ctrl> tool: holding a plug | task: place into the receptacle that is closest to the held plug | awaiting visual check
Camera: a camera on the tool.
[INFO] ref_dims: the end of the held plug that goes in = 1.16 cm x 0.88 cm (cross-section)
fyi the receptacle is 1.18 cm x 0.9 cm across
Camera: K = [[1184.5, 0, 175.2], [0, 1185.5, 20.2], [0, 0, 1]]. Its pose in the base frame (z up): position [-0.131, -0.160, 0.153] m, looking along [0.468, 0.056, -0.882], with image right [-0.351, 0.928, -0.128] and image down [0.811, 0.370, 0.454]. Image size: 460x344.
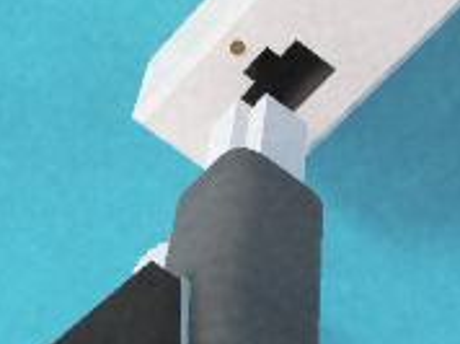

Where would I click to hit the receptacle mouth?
[287, 84]
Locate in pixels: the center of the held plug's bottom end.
[258, 136]
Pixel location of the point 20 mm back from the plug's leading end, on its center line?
[246, 232]
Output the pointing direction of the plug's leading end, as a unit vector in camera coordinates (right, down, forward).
[0.13, -0.46, 0.88]
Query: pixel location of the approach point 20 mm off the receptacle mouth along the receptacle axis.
[279, 170]
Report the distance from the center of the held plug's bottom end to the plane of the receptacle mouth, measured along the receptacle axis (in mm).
7
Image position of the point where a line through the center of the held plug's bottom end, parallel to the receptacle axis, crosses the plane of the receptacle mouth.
[261, 107]
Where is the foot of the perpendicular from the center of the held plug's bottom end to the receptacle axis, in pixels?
[285, 112]
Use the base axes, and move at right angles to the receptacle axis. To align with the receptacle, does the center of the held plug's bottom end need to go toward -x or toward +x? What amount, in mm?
5 mm -x
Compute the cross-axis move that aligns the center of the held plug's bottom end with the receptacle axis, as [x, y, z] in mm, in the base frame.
[-4.7, 1.7, 0.0]
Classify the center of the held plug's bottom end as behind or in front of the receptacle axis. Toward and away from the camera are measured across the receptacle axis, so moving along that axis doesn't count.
behind
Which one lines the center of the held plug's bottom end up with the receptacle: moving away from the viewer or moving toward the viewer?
toward
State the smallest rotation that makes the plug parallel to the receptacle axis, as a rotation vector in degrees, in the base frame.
[0, 0, 0]
